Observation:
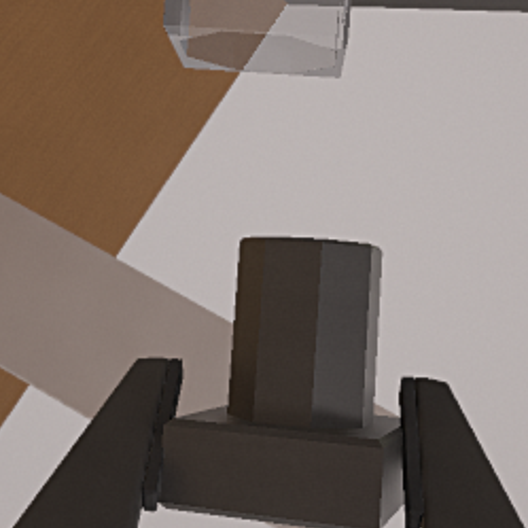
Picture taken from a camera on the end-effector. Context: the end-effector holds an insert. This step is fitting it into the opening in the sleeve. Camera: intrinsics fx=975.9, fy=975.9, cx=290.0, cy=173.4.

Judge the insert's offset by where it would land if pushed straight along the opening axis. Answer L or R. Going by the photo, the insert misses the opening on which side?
R

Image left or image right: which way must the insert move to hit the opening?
Image left
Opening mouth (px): (259, 53)
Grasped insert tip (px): (311, 242)
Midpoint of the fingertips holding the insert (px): (291, 375)
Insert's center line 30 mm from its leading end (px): (299, 436)
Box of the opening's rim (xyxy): [180, 31, 336, 72]
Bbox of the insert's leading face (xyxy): [246, 236, 377, 247]
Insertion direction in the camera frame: [0.07, -0.99, 0.12]
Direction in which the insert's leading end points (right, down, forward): [0.07, -0.99, 0.13]
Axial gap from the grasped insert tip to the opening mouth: 29.0 mm
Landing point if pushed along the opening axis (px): (324, 62)
